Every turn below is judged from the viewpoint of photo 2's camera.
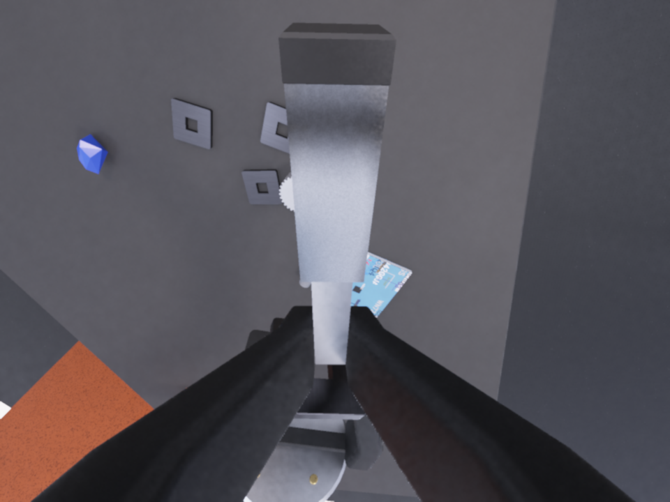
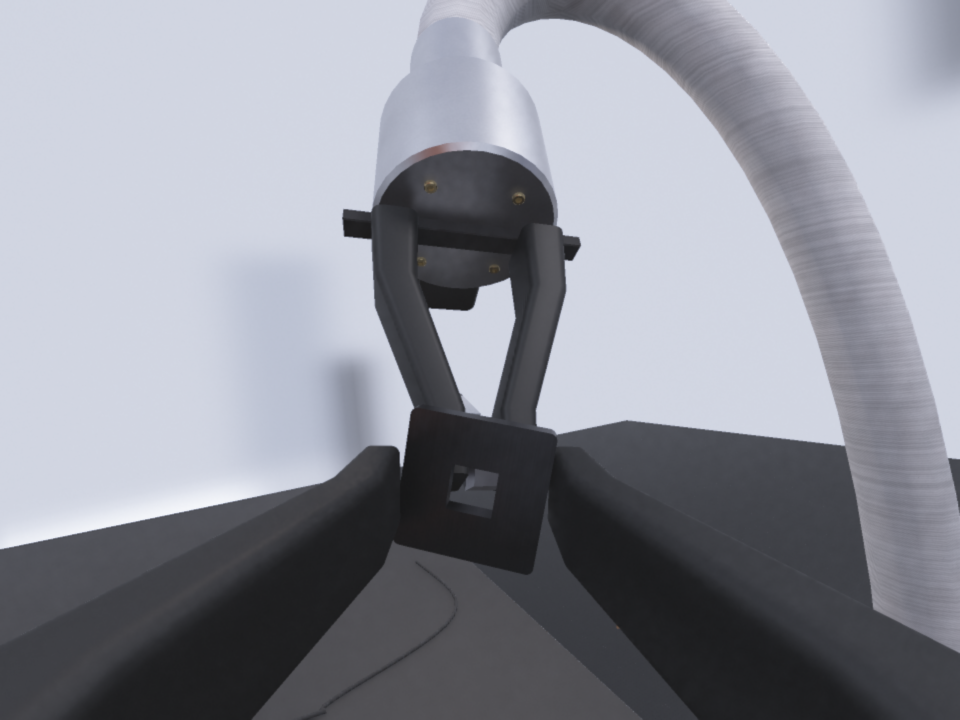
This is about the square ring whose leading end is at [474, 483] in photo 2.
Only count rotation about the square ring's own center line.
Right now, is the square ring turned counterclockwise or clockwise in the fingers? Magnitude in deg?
9° clockwise
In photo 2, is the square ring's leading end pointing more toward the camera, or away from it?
away
